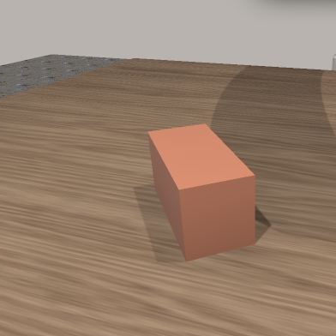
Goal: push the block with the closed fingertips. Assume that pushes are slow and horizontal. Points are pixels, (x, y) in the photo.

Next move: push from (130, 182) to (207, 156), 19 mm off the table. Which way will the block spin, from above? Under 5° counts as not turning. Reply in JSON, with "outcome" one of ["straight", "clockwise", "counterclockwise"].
{"outcome": "clockwise"}
